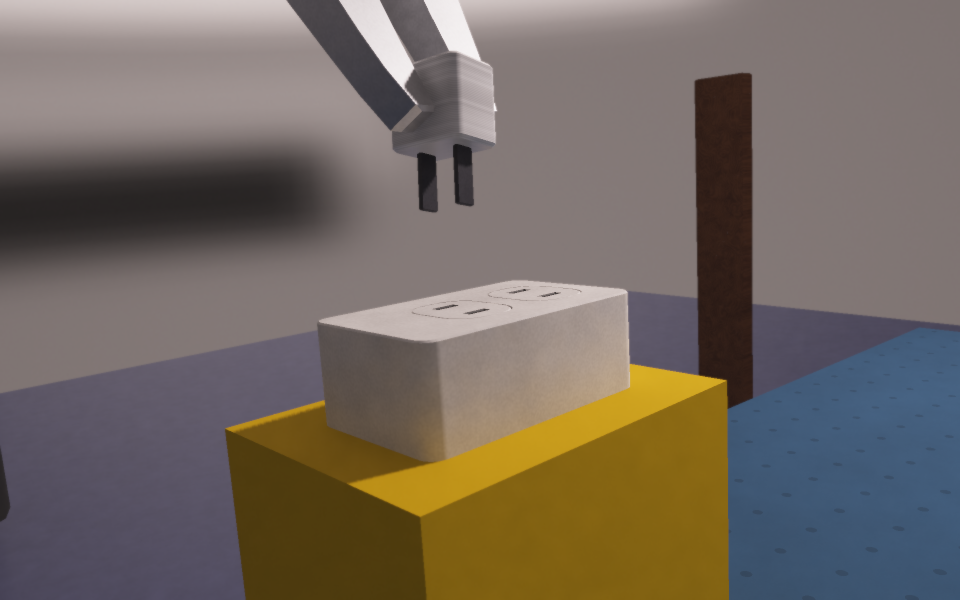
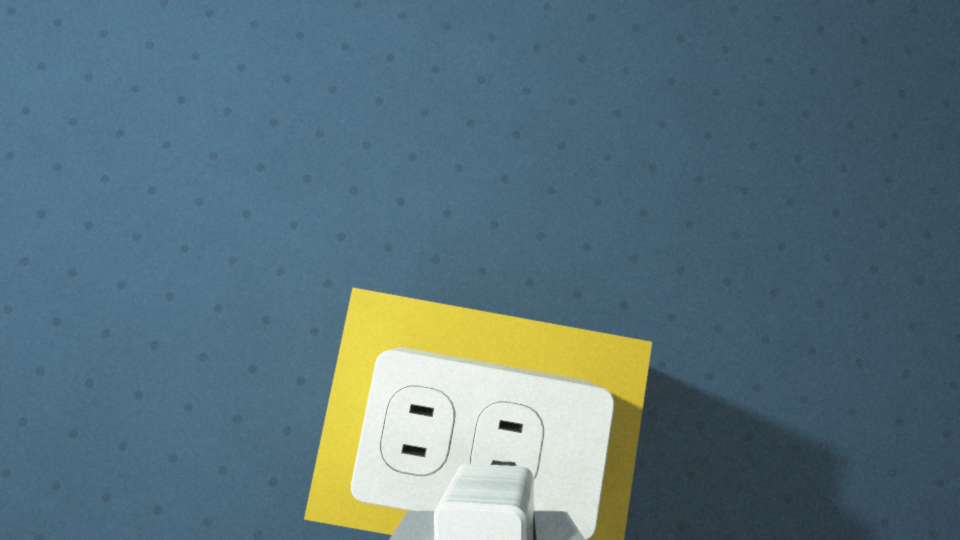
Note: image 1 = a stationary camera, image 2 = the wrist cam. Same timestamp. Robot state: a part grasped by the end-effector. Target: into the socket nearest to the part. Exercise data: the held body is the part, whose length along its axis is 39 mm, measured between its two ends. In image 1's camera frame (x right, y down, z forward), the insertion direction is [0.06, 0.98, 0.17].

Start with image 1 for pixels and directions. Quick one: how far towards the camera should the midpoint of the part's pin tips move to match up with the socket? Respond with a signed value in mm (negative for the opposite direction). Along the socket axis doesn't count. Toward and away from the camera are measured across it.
5.2

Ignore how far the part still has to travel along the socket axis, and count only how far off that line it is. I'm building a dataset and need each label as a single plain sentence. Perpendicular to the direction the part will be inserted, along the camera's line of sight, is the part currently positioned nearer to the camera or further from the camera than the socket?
It is positioned further from the camera.

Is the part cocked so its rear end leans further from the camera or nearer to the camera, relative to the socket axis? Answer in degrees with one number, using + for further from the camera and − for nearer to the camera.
13

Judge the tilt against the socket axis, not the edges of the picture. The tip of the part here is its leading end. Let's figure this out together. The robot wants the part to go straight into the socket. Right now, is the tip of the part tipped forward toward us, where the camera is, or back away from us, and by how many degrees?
Forward toward us, 13 degrees.

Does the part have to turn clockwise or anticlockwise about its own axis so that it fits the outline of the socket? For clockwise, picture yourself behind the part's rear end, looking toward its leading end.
clockwise

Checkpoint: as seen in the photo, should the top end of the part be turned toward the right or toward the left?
left

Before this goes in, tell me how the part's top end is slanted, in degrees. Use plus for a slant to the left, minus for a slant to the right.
-2°
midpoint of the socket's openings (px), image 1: [460, 309]
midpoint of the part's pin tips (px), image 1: [446, 208]
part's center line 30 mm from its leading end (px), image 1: [442, 100]
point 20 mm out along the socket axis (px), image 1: [455, 236]
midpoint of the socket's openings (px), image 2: [507, 446]
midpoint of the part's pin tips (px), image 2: [504, 487]
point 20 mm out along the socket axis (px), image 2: [512, 461]
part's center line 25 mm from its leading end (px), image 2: [490, 532]
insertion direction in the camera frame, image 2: [-0.03, 0.11, 0.99]
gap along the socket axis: 27.3 mm
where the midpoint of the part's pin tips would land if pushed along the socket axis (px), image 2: [498, 462]
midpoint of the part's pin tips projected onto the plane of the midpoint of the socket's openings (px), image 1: [453, 306]

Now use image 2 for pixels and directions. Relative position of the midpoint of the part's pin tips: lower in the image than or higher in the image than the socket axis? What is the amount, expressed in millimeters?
lower, 4.9 mm

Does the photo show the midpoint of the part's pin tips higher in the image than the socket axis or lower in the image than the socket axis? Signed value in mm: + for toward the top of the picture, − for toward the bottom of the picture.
-4.9
